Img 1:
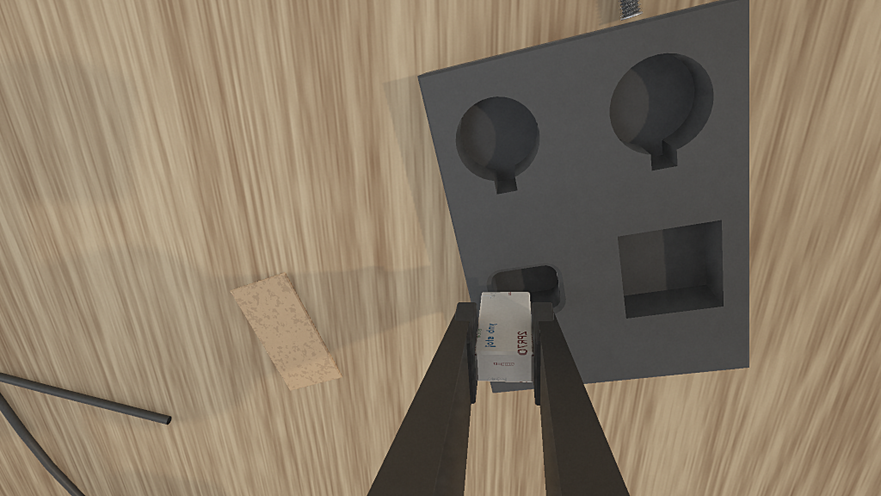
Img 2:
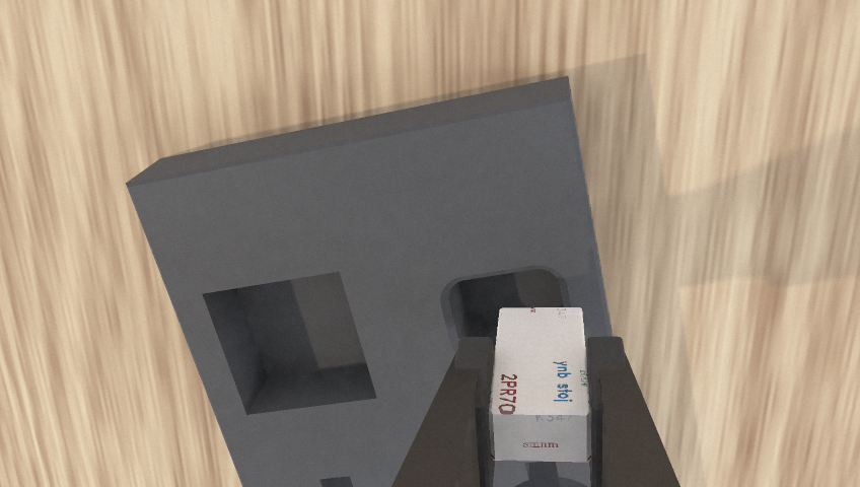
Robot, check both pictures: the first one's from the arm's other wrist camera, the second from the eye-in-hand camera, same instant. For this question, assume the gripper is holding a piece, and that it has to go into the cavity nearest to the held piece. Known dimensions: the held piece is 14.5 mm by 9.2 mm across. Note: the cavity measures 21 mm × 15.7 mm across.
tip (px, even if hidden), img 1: (505, 304)
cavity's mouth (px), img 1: (526, 292)
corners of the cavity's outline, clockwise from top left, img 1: (488, 275), (555, 265), (562, 309), (498, 317)
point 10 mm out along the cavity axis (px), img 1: (527, 308)
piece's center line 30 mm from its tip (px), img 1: (504, 363)
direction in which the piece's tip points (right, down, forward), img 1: [0.14, -0.39, 0.91]
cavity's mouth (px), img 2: (507, 315)
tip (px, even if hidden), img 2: (541, 328)
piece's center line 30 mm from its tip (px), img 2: (540, 429)
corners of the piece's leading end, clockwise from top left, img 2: (503, 309), (578, 308), (578, 348), (504, 348)
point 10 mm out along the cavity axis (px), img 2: (504, 342)
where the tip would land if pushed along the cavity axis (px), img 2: (541, 312)
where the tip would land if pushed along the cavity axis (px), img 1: (506, 294)
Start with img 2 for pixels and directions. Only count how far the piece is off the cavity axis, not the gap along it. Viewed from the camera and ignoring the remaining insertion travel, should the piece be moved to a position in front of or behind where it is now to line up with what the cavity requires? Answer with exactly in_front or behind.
behind
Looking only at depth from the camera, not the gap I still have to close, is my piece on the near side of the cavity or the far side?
It's on the near side.
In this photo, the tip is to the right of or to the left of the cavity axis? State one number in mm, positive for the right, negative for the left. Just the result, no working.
6.3
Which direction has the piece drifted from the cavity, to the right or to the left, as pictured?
It has drifted to the right.
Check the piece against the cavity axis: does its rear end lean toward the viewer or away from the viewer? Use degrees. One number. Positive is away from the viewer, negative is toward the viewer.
0
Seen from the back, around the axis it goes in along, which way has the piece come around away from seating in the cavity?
Clockwise
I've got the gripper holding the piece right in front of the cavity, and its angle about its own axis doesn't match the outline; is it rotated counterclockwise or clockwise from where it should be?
It's rotated 9° clockwise from where it should be.
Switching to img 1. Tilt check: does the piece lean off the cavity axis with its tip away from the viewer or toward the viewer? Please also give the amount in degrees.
0°
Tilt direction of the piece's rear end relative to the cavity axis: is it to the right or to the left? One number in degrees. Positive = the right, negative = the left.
0
